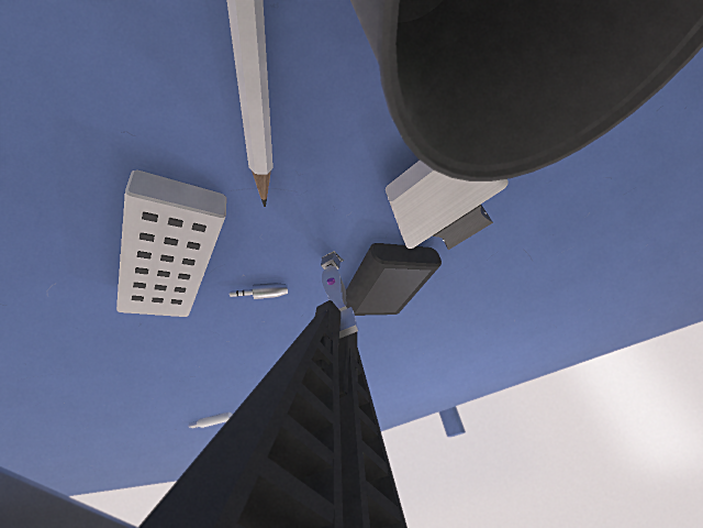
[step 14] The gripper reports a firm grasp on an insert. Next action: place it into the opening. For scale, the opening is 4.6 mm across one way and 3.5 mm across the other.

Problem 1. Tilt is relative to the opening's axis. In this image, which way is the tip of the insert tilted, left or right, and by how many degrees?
Left, 10.1 degrees

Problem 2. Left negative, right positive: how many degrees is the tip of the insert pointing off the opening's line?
-10.1°

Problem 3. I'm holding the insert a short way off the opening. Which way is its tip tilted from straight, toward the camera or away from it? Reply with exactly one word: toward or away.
away
